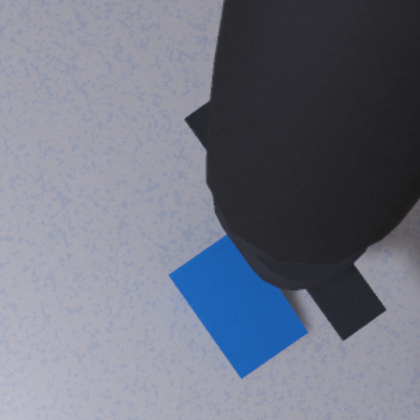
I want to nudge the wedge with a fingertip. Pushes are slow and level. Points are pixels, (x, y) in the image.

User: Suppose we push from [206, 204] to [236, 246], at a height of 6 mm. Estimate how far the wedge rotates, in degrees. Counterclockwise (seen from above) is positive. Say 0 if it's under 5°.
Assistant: -19
